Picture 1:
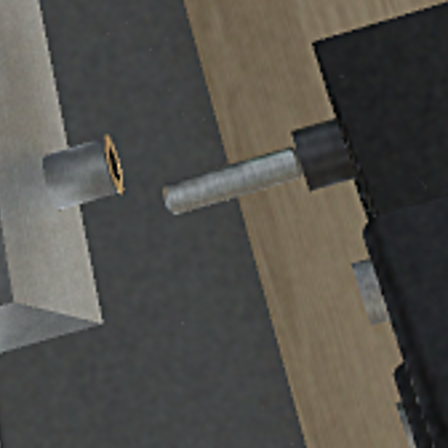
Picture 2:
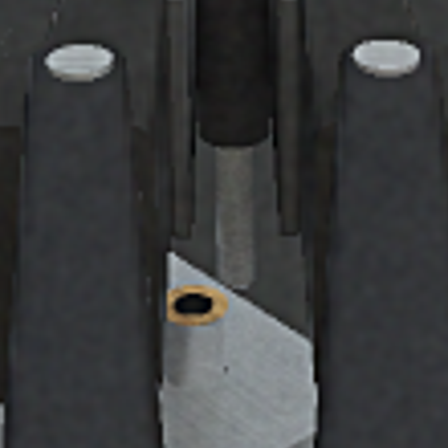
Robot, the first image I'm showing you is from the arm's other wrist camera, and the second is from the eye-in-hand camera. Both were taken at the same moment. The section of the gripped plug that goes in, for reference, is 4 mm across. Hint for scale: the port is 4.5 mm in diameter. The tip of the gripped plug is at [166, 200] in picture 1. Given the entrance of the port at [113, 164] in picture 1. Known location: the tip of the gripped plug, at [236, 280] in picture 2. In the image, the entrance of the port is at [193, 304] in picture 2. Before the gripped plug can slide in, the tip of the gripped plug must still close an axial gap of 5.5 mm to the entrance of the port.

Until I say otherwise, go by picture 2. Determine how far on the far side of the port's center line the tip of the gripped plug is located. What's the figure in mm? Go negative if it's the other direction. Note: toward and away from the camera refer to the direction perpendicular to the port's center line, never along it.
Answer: -3.8
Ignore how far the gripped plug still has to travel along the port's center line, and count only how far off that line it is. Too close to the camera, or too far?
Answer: Too close.
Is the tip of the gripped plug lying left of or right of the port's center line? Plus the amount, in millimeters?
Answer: Right, 4.7 mm
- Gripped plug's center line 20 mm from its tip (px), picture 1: [315, 156]
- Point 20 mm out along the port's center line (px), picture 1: [260, 121]
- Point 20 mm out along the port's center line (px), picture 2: [189, 143]
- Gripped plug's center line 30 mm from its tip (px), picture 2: [232, 24]
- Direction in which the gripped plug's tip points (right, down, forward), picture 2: [0.02, 0.93, 0.35]
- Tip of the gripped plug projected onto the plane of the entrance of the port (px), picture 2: [237, 324]
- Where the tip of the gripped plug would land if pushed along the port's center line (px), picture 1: [125, 211]
